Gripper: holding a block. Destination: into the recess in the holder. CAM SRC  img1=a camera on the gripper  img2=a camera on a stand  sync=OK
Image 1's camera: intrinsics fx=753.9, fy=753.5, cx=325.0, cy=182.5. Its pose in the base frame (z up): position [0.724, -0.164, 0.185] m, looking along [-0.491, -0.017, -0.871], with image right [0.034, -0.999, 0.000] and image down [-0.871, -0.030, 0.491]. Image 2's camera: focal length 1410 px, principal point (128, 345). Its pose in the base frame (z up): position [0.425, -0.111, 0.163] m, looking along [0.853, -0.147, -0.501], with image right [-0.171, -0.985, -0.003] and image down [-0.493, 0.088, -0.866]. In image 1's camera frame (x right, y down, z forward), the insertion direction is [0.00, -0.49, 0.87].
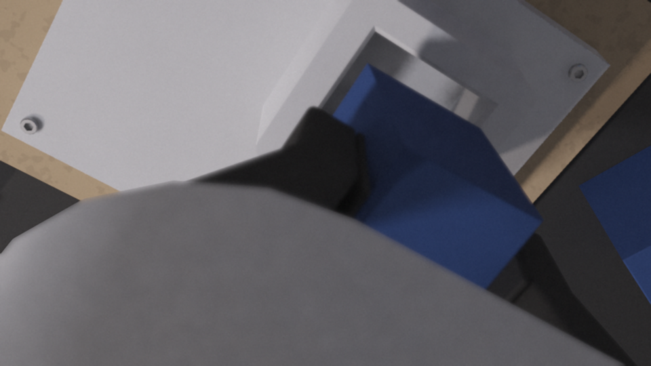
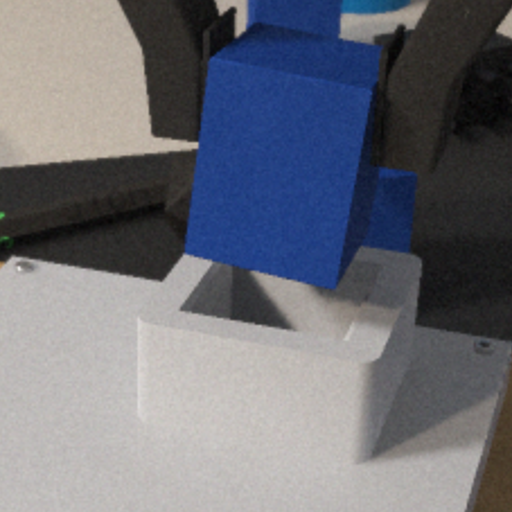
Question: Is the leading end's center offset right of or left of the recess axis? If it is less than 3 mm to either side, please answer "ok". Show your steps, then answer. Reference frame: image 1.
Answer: Leading end at (386, 151), recess at (393, 125)
Gap along the axis ≈ 9.8 mm
Pushed straight in, it lands at (382, 131)
Its miss has a component of 11.3 px left
Scale that way ≈ 4.64 px/mm
Offset = 11.3 / 4.64 = 2.4 mm
Answer: ok

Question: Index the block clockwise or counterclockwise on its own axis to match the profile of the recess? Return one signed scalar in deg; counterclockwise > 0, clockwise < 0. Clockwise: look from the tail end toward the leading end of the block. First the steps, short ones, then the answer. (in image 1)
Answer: Across its leading end, its midline runs from (349, 203) to (425, 96)
Matched to the recess, that would run from (348, 203) to (426, 96)
So it's rolled about 0°
Answer: 0

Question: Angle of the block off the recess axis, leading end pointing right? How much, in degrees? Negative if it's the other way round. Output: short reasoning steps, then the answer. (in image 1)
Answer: Leading end at (386, 151)
30 mm back along its center line: (417, 228)
If it were straight, that would be at (398, 231)
The difference has a component of 18.8 px right
At about 5.88 px/mm, that's 18.8 / 5.88 = 3.2 mm
Its tail end leans asin(3.2 / 30) = 6° that way, so its leading end points left
Answer: -6

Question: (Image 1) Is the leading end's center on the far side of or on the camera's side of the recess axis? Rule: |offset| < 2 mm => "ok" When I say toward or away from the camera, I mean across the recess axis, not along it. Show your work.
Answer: Image 1: leading end at (386, 151), recess at (393, 125)
Image 2: leading end at (278, 245), recess at (284, 287)
Let g be the gap along the axis, d the offset away from image 1's camera, and s the offset to the right in image 1
s ≈ -2.4 mm
In image 1 it looks 5.0 mm out along the axis: 0.43 g + 0.9 d + 0.02 s = 5.0
In image 2 it looks 7.7 mm out along the axis: 0.89 g - 0.4 d + 0.23 s = 7.7
Solving: g = 9.7 mm, d = 1.0 mm
Answer: ok
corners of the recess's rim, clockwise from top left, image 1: (375, 32), (491, 106), (409, 206), (298, 143)
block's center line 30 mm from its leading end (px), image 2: (303, 91)
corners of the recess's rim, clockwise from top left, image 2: (233, 243), (378, 266), (342, 336), (186, 308)
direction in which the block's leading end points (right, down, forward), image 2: [-0.10, 0.88, 0.47]
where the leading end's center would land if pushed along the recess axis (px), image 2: (275, 291)
